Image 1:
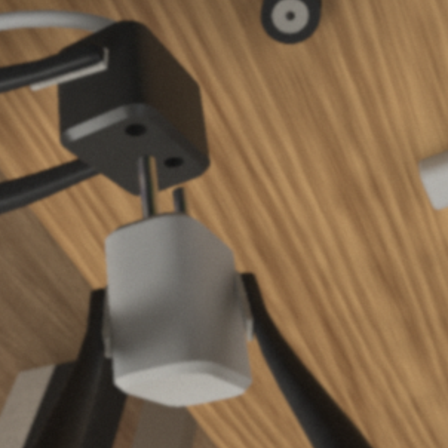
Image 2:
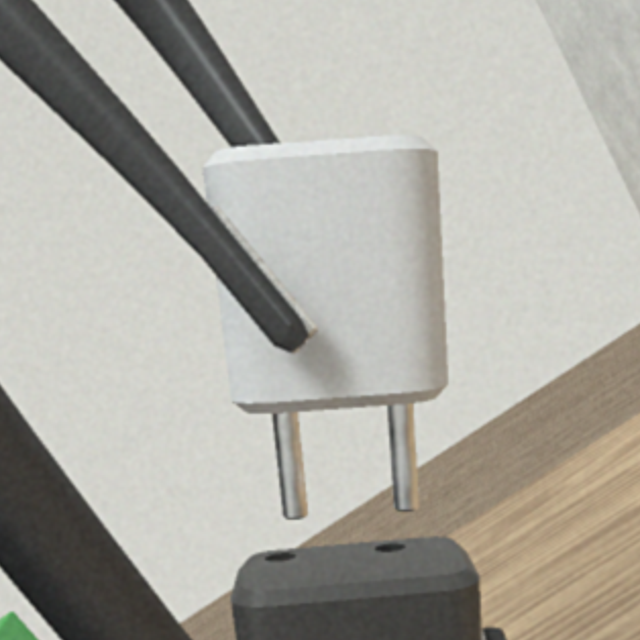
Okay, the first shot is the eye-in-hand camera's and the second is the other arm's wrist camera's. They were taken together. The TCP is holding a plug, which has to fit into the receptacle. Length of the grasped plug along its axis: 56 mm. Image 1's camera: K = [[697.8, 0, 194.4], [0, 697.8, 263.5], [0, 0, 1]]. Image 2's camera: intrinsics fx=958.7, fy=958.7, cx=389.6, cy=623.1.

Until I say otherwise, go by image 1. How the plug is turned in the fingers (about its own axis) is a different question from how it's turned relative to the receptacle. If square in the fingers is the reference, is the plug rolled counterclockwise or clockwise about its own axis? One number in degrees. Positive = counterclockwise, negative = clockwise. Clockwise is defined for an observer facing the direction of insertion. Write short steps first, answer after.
Across its leading end, its midline runs from [156, 177] to [170, 172]
Square in the fingers, that would run from [155, 175] to [171, 174]
So it's rolled about 24° counterclockwise
So: 24
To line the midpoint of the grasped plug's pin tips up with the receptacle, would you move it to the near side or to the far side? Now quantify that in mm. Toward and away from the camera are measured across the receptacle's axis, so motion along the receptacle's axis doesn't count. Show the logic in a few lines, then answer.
Image 1: leading end at [163, 175], receptacle at [155, 147]
Image 2: leading end at [351, 513], receptacle at [335, 552]
Let g be the gap along the axis, d the offset away from image 1's camera, and s the offset to the right in image 1
s ≈ 1.3 mm
In image 1 it looks 7.3 mm out along the axis: 0.84 g + 0.54 d = 7.3
In image 2 it looks 3.3 mm across the axis (right is positive): 0.89 d + 0.46 s = 3.3
Solving: g = 6.7 mm, d = 3.0 mm
So: near side, 3.0 mm
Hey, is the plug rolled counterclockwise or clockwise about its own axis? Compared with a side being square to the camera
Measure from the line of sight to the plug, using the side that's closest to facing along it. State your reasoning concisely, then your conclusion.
Across its leading end, its midline runs from [156, 177] to [170, 172]
Square to the camera, that would run from [155, 175] to [171, 174]
So it's rolled about 24° counterclockwise
So: counterclockwise
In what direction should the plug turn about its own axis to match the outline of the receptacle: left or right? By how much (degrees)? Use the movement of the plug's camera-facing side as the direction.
left, 3°
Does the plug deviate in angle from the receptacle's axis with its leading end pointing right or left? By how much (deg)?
0°
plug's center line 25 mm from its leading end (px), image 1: [173, 264]
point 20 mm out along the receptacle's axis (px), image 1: [163, 216]
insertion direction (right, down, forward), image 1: [-0.11, -0.92, 0.38]
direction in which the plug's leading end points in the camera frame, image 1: [-0.11, -0.92, 0.38]
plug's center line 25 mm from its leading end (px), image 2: [338, 362]
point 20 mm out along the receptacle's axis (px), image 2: [324, 436]
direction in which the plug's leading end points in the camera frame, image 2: [0.07, 0.94, 0.34]
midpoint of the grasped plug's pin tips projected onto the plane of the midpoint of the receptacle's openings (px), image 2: [354, 551]
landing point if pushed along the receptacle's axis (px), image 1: [161, 152]
